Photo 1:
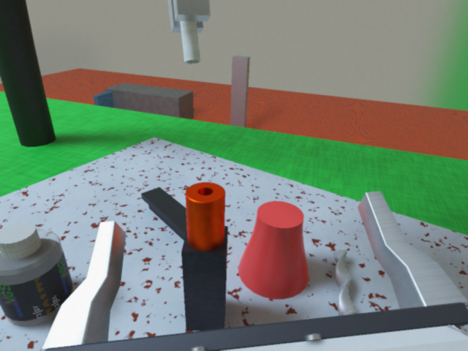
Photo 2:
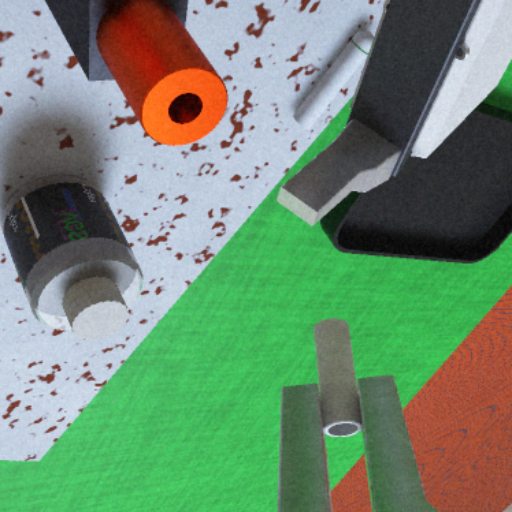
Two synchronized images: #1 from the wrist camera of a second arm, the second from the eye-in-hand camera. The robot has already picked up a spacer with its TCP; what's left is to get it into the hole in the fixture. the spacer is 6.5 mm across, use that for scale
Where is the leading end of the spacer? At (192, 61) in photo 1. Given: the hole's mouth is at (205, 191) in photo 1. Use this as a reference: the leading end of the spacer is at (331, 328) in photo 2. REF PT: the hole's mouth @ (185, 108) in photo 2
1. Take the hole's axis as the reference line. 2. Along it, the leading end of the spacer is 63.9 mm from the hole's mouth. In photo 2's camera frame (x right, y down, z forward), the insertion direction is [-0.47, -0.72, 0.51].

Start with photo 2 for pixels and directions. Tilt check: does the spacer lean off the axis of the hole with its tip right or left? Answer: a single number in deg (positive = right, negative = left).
22

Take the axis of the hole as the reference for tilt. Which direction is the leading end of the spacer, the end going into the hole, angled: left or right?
right

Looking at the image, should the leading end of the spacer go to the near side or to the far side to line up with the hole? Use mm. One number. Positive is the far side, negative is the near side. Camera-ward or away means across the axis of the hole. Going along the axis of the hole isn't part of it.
-5.6

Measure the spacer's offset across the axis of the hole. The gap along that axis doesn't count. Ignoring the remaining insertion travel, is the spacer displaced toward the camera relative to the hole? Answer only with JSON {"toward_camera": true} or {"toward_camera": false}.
{"toward_camera": false}

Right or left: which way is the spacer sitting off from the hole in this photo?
right

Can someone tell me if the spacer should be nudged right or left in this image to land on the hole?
It should be nudged left.
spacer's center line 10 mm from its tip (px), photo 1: (189, 36)
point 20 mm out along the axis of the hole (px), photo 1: (205, 156)
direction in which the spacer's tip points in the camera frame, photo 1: [0.09, 0.99, 0.11]
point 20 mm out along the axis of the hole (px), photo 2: (221, 164)
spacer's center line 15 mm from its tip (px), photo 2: (339, 401)
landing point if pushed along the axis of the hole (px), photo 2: (198, 123)
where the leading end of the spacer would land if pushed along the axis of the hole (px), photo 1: (196, 194)

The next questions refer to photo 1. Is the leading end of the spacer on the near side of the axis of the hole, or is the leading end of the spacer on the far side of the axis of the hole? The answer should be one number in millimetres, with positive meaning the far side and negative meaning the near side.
-3.1

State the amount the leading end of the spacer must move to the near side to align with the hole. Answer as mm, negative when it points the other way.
-3.1

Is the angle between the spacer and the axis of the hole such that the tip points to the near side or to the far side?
near side

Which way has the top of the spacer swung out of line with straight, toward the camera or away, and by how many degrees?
Away from the camera, 22°
